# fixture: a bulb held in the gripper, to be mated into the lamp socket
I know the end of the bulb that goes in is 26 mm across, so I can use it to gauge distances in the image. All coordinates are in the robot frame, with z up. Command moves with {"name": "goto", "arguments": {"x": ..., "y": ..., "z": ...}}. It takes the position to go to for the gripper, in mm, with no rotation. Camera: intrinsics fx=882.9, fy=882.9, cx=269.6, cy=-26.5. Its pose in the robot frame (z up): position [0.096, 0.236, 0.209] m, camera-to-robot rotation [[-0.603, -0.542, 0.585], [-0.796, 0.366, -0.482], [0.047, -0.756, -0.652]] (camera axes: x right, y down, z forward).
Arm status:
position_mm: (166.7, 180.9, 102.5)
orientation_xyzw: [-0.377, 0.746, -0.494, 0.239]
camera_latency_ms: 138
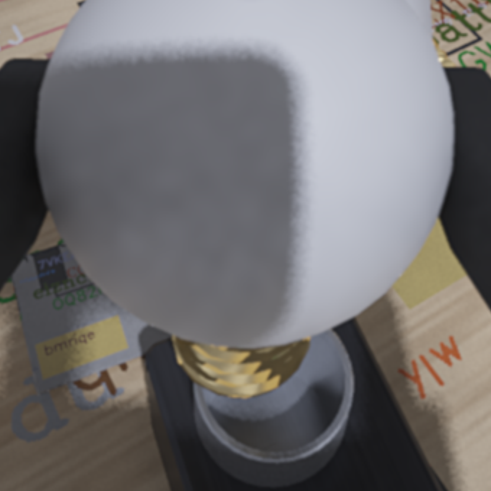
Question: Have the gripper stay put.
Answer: {"name": "goto", "arguments": {"x": 166.7, "y": 180.9, "z": 102.5}}
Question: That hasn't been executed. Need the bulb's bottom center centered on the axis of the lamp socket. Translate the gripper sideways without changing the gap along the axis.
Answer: {"name": "goto", "arguments": {"x": 160.0, "y": 178.0, "z": 102.5}}
